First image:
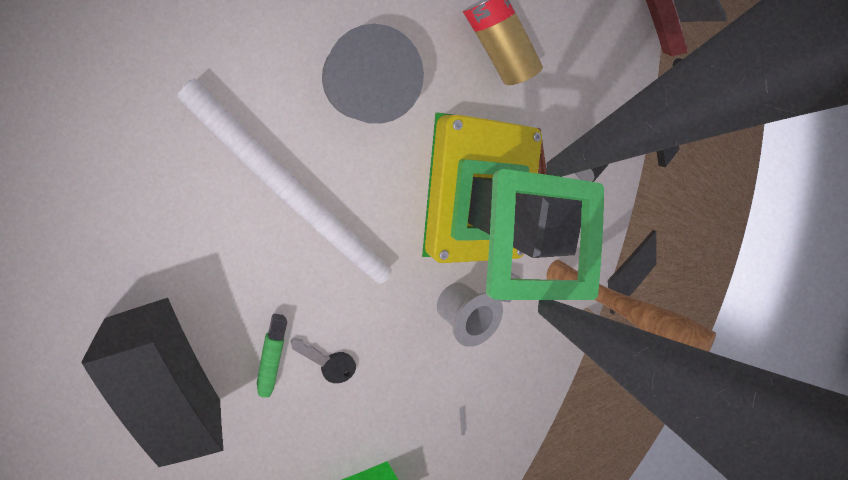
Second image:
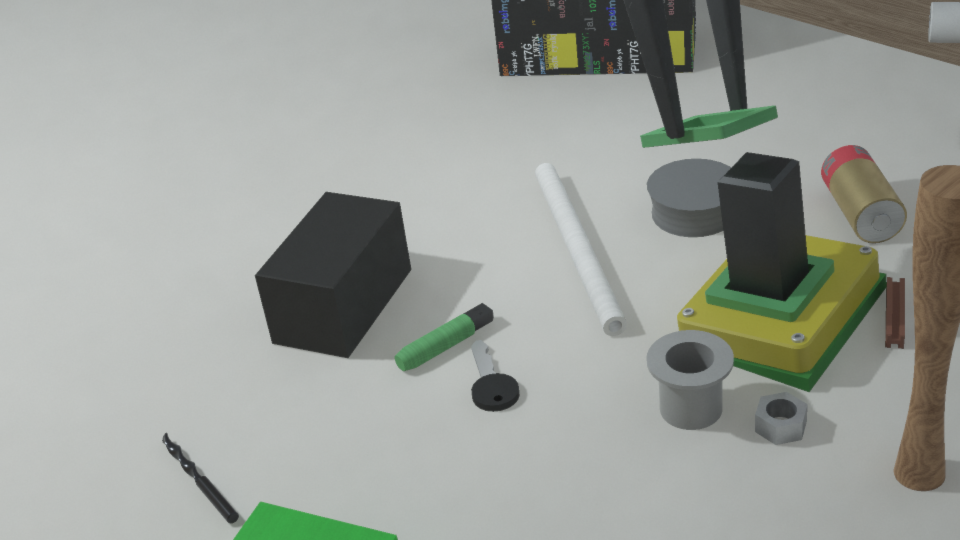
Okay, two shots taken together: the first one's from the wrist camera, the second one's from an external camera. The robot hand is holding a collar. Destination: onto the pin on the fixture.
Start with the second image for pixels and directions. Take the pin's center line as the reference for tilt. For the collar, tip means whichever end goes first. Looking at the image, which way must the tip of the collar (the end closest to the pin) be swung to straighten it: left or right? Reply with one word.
left
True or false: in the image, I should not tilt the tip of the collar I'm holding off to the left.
False
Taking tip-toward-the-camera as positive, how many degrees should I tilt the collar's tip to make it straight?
-21 degrees
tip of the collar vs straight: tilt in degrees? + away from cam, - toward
-21°
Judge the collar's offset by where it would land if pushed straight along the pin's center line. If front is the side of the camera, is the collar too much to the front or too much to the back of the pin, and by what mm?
Too much to the back, 11.6 mm.
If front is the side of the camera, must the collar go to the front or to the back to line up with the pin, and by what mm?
To the front, 11.6 mm.
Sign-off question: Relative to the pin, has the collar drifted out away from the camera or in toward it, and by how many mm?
Out away from the camera, 11.6 mm
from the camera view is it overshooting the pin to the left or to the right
to the left
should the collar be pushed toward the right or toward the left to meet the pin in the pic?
toward the right
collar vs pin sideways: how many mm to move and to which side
18.2 mm, right
